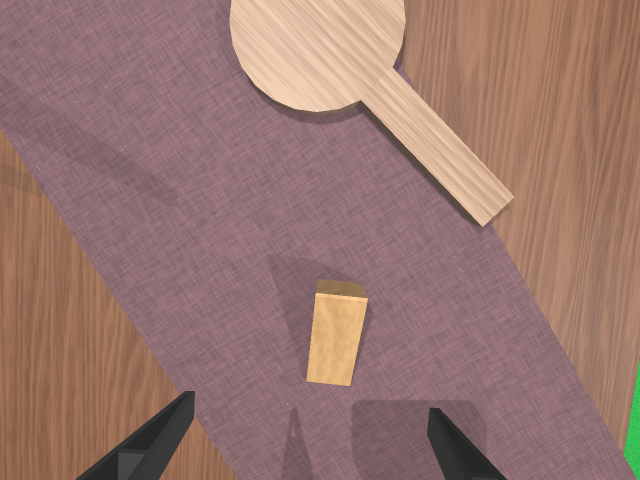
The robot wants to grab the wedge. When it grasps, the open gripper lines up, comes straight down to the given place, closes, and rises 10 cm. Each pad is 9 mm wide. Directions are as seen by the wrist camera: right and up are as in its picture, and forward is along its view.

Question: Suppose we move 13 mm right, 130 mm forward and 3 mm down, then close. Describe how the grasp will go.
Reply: It's held firmly, and lifts cleanly.

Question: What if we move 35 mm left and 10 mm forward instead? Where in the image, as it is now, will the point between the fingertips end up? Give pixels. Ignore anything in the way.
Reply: (205, 400)
